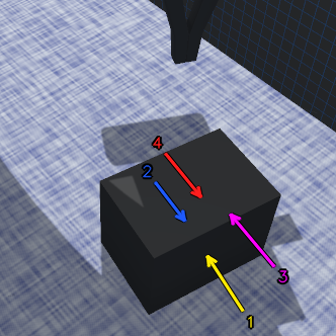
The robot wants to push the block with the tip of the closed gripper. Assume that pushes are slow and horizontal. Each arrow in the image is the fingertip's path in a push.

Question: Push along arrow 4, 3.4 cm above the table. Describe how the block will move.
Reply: It slides, and turns clockwise by about 20° (seen from above).
